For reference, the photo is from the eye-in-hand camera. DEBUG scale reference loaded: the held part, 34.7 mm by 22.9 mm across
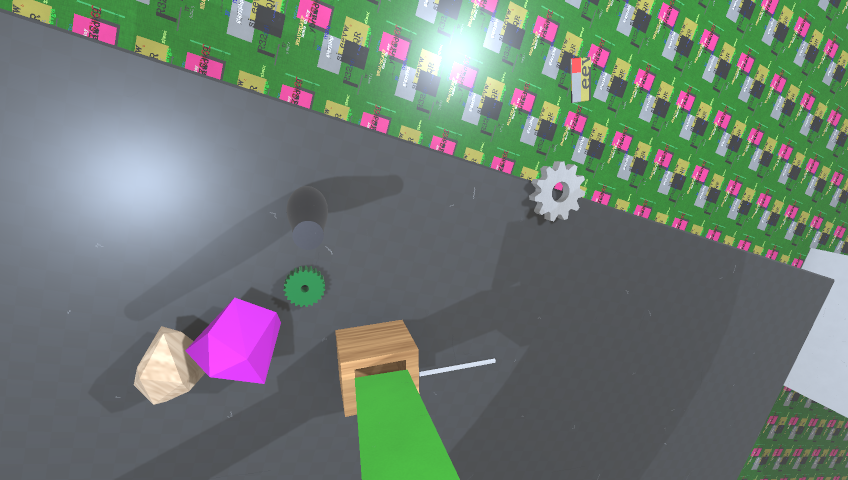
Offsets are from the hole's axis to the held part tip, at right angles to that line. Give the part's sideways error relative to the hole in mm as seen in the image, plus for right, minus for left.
-1 mm
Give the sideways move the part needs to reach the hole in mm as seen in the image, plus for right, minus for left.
+1 mm
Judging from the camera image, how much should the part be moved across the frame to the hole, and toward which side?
1 mm toward the right
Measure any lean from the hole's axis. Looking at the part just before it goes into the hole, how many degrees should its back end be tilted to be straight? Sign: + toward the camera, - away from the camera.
-15°
